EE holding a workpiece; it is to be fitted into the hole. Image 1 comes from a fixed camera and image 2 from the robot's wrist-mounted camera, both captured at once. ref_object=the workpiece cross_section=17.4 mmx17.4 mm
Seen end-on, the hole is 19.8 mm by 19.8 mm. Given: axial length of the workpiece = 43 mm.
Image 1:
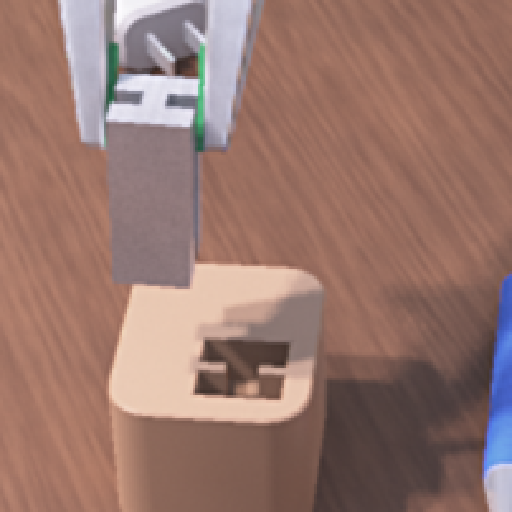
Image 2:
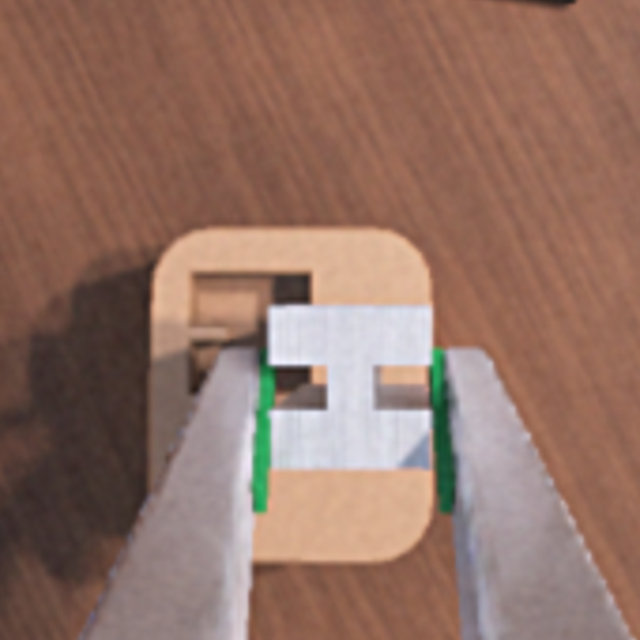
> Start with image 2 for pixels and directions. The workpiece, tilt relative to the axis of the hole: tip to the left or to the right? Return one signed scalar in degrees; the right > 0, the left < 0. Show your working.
Tip at (365, 366)
30 mm back along its center line: (355, 379)
If it were straight, that would be at (366, 377)
The difference has a component of 11.0 px to the left
At about 8.49 px/mm, that's 11.0 / 8.49 = 1.3 mm
Its back end leans asin(1.3 / 30) = 2° that way, so its tip points to the right
So: 2
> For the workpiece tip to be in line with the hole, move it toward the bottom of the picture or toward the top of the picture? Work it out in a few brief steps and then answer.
Tip at (365, 366), hole at (249, 332)
Gap along the axis ≈ 26.2 mm
Pushed straight in, it lands at (364, 358)
Its miss has a component of 25.9 px toward the bottom of the picture
Scale that way ≈ 6.14 px/mm
Offset = 25.9 / 6.14 = 4.2 mm
So: Up
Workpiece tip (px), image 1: (157, 261)
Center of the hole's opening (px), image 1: (242, 367)
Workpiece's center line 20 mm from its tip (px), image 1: (155, 188)
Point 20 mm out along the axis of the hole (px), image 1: (240, 299)
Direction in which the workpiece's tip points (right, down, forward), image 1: [0.01, 0.72, 0.69]
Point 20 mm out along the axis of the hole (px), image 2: (237, 335)
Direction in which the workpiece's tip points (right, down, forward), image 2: [0.07, 0.05, 1.00]
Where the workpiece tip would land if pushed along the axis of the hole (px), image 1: (163, 350)
